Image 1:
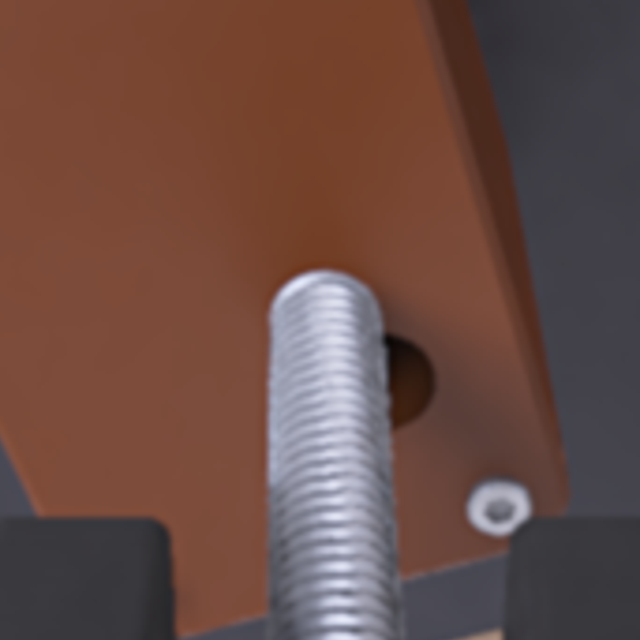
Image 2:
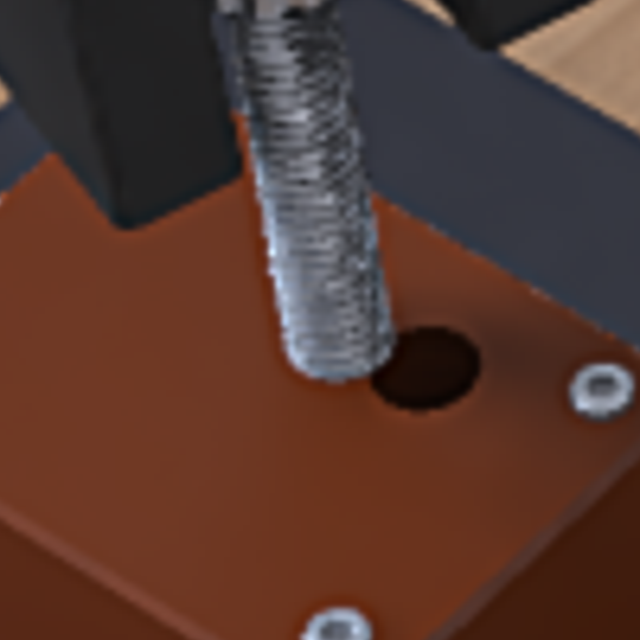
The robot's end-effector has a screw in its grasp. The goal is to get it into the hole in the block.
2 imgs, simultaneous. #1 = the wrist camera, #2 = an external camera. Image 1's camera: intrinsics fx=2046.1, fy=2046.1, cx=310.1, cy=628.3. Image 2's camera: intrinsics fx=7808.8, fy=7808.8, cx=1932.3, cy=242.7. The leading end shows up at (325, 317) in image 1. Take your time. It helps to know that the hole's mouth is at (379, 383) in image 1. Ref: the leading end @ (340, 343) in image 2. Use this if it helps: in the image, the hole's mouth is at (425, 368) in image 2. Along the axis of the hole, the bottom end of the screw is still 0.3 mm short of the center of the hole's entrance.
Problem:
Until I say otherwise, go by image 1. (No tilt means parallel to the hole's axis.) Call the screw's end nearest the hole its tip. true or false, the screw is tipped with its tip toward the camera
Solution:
true
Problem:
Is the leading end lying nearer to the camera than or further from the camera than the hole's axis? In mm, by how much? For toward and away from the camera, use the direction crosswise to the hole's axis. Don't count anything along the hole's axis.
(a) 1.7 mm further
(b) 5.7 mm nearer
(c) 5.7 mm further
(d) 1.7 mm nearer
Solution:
b
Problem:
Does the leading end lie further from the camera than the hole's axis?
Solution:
no
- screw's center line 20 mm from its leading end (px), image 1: (330, 482)
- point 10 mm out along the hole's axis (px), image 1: (383, 457)
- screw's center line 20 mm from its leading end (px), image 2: (310, 171)
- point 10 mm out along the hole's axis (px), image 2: (407, 280)
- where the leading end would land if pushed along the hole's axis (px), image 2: (341, 346)
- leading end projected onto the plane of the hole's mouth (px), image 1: (325, 315)
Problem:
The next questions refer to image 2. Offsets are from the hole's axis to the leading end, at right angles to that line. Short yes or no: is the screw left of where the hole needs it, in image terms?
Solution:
Yes
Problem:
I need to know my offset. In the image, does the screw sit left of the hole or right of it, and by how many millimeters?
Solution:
Left of it, 5.6 mm
